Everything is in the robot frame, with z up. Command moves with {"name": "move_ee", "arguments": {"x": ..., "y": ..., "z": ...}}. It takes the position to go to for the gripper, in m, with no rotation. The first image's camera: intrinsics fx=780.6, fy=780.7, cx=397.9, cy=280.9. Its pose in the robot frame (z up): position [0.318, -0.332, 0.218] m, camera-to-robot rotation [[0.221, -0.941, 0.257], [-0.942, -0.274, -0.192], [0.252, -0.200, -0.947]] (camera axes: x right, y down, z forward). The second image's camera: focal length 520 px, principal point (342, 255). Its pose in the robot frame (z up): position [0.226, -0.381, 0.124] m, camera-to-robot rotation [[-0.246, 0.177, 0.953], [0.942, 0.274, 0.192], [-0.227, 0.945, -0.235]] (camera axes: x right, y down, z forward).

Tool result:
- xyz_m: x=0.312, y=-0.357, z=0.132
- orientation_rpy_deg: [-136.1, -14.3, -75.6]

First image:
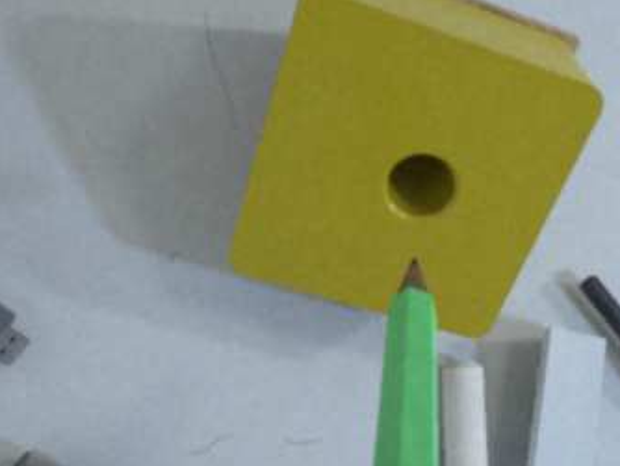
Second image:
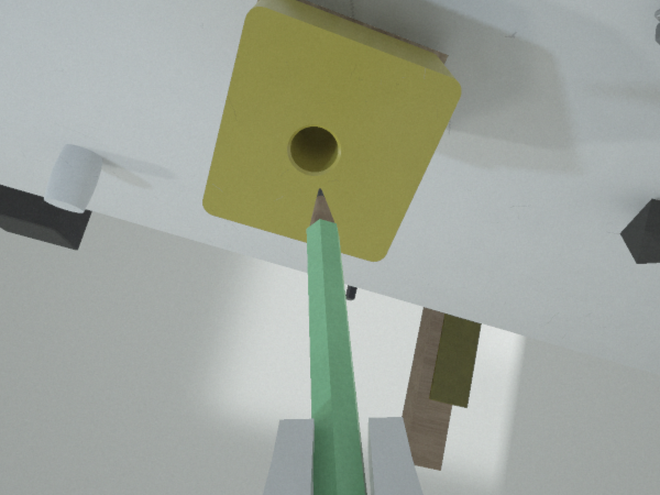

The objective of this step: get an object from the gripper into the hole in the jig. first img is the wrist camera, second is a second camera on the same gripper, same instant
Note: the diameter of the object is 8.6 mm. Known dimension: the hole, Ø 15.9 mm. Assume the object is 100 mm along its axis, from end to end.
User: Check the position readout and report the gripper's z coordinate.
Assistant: 0.132

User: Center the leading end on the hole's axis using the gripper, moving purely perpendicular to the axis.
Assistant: {"name": "move_ee", "arguments": {"x": 0.313, "y": -0.359, "z": 0.133}}
